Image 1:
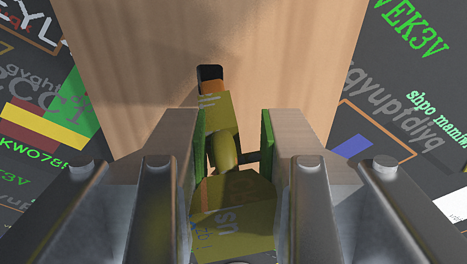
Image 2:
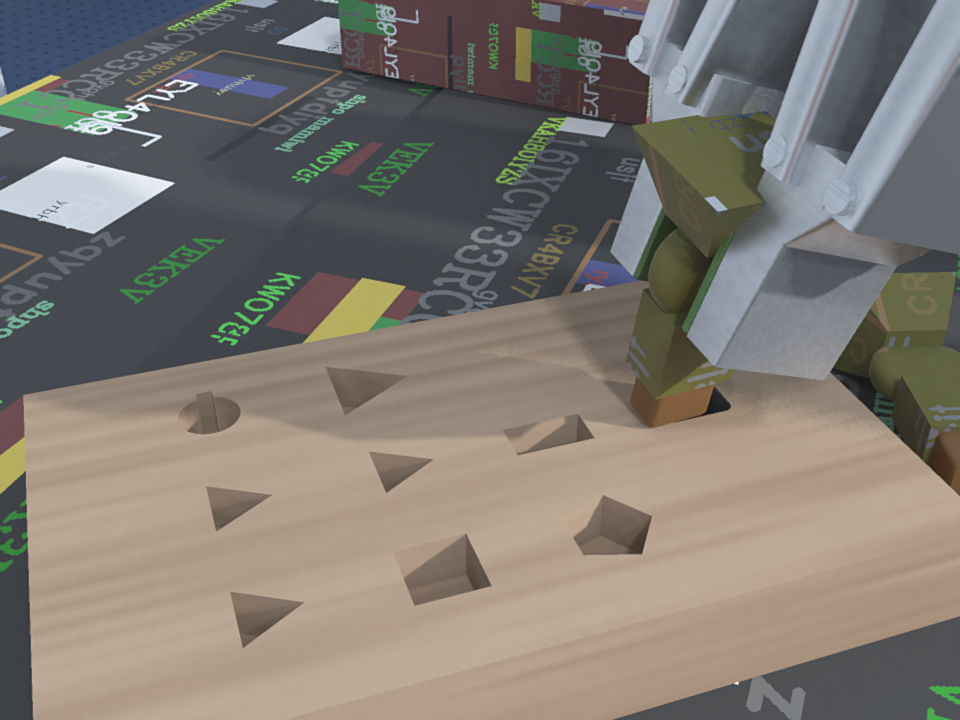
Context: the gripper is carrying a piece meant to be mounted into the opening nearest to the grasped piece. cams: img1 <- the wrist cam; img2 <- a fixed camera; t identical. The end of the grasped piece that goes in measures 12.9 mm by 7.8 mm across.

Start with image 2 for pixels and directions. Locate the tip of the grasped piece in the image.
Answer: [667, 407]
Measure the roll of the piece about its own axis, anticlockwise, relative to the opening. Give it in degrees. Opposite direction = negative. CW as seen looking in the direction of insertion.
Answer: 6
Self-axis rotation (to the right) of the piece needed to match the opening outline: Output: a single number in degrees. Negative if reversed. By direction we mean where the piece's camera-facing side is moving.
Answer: -6
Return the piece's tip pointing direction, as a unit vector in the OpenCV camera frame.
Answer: [-0.09, 0.74, 0.67]
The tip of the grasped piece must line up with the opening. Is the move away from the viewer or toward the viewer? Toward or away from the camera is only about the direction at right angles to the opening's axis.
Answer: away
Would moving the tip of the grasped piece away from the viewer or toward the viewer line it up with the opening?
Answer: away
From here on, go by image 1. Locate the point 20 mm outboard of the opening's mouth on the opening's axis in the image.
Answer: [207, 123]
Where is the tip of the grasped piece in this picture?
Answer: [213, 94]
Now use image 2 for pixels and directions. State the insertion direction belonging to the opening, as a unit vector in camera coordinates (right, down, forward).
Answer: [0.00, 0.82, 0.57]
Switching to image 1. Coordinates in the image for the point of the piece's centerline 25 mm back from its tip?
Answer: [223, 146]
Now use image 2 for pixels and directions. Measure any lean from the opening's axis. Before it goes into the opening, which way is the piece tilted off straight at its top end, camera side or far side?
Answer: Camera side
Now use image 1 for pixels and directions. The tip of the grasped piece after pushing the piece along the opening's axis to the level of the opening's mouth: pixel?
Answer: [213, 92]
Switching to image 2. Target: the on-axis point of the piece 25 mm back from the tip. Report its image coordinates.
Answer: [697, 301]
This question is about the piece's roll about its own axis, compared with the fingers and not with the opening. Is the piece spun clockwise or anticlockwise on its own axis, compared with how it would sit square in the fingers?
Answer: anticlockwise
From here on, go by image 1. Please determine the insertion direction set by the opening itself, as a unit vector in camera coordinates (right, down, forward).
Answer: [0.00, -0.73, 0.68]
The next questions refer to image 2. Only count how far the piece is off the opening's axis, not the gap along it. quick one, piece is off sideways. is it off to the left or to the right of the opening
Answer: to the left
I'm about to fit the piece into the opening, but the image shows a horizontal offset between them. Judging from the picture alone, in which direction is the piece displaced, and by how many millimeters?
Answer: Left, 3.9 mm.
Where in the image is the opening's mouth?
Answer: [689, 402]
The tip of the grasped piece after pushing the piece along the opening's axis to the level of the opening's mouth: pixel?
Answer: [667, 411]
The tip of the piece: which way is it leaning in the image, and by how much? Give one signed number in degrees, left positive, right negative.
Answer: 7°
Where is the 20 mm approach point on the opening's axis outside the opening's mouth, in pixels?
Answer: [701, 310]
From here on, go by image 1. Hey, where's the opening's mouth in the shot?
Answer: [210, 80]
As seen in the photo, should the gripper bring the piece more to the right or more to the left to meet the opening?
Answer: It should bring it more to the left.
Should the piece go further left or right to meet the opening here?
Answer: left
